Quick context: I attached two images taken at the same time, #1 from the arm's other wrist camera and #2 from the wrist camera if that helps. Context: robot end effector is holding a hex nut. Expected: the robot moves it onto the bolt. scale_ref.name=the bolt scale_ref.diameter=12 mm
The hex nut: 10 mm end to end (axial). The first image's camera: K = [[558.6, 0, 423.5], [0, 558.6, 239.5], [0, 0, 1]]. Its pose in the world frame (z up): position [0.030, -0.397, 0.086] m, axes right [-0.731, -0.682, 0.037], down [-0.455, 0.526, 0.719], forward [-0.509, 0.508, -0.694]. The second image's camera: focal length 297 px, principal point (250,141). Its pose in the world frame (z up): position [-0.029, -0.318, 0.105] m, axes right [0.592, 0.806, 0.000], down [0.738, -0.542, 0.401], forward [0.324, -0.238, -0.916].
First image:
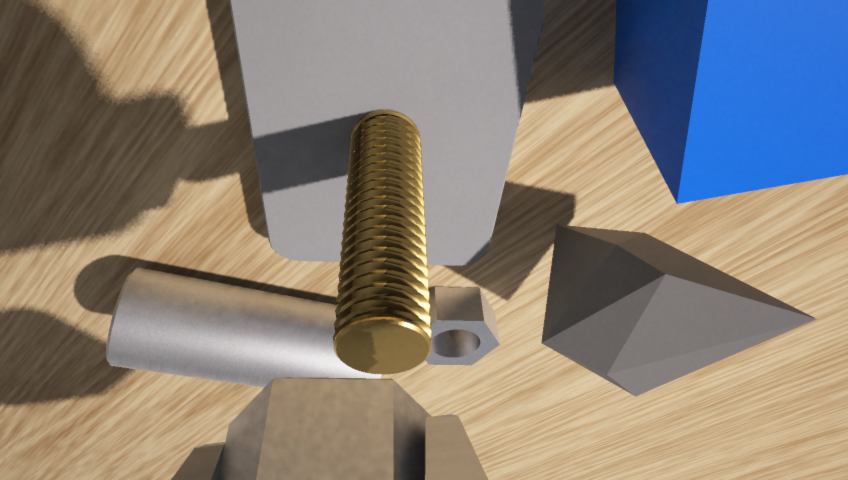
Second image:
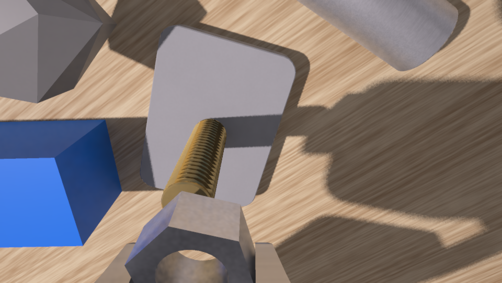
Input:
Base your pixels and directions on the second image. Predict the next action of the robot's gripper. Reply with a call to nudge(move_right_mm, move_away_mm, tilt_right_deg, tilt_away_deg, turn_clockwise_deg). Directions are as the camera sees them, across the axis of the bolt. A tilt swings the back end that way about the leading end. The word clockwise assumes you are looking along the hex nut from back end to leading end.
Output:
nudge(-4.7, 0.2, 0, 1, 0)
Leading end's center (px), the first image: (337,422)
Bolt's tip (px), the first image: (382,350)
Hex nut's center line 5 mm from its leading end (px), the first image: (333,470)
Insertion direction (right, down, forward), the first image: [-0.04, -0.72, 0.69]
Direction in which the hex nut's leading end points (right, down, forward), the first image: [-0.03, -0.73, 0.68]
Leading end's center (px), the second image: (201,236)
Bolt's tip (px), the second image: (186,205)
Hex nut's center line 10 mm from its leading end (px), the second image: (192,277)
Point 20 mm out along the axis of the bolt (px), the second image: (161,278)
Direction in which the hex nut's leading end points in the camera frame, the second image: [-0.01, -0.39, 0.92]
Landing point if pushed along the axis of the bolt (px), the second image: (207,209)
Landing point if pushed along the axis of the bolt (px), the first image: (342,350)
